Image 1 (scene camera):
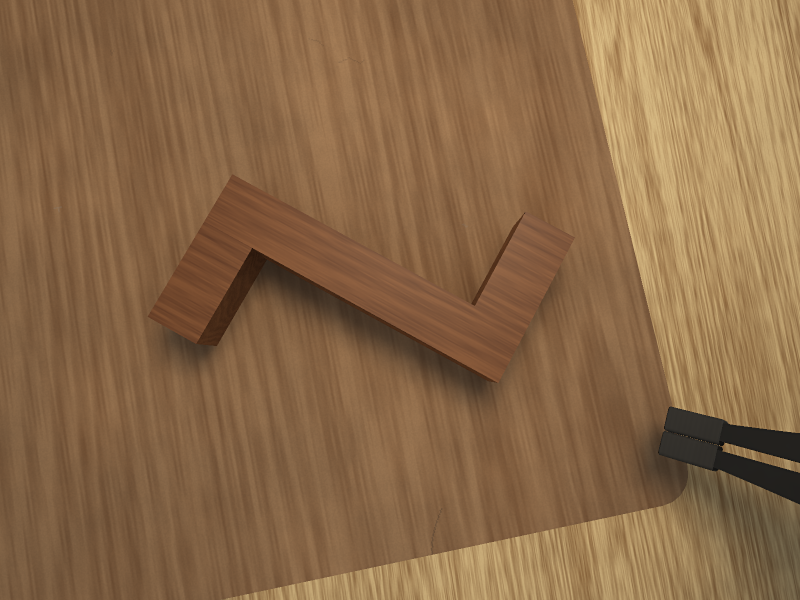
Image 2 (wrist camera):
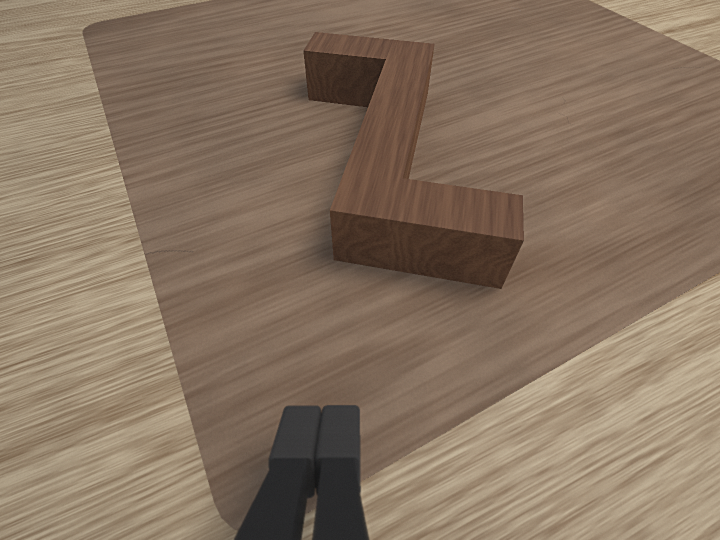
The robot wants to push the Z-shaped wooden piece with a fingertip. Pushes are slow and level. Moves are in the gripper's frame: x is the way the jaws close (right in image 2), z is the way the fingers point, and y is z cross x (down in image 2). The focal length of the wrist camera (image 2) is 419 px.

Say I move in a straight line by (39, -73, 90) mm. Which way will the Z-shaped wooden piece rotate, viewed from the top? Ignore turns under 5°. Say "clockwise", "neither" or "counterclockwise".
counterclockwise

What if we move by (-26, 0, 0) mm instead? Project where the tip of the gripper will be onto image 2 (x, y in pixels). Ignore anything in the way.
(228, 424)

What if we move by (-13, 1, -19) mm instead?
(257, 475)

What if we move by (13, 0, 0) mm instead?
(371, 422)
